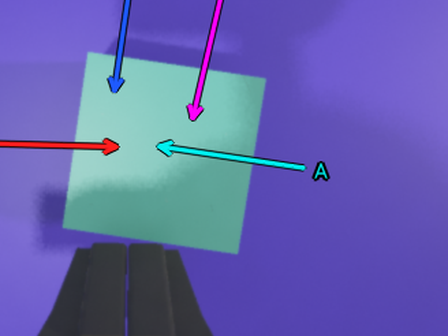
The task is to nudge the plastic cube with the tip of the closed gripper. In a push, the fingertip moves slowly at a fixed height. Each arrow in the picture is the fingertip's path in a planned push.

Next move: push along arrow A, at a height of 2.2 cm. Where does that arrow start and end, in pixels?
From (303, 167) to (159, 146)

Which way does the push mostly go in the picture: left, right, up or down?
left

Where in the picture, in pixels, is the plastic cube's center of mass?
(158, 144)

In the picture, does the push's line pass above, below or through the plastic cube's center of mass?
Through it

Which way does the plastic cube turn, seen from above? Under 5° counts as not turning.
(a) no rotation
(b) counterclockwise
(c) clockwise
a
